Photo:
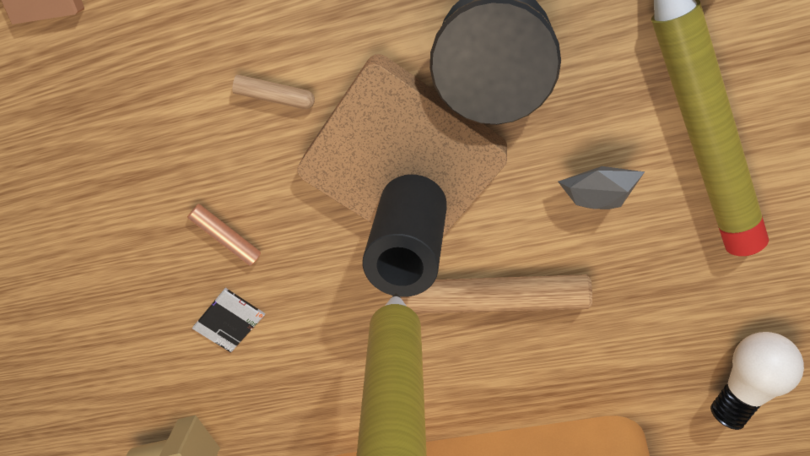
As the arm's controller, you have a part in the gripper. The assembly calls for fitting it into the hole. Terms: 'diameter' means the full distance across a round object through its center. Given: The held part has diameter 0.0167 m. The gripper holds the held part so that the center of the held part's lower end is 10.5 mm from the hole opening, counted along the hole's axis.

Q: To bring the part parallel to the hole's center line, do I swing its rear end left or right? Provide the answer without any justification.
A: left

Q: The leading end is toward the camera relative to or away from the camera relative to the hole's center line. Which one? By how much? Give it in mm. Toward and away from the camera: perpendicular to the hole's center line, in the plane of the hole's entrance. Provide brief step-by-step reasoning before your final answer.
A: Leading end at (396, 295), hole at (400, 266)
Gap along the axis ≈ 10.5 mm
Pushed straight in, it lands at (399, 278)
Its miss has a component of 11.2 px away from the camera
Scale that way ≈ 2.22 px/mm
Offset = 11.2 / 2.22 = 5.0 mm
Final answer: away, 5.0 mm

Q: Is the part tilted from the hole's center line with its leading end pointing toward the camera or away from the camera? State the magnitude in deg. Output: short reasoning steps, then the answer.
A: Leading end at (396, 295)
50 mm back along its center line: (394, 368)
If it were straight, that would be at (374, 397)
The difference has a component of 28.8 px toward the camera
At about 2.48 px/mm, that's 28.8 / 2.48 = 11.6 mm
Its rear end leans asin(11.6 / 50) = 13° that way, so its leading end points away from the camera
Final answer: away, 13°
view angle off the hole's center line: 36°
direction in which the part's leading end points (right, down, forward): [0.00, -0.33, 0.94]
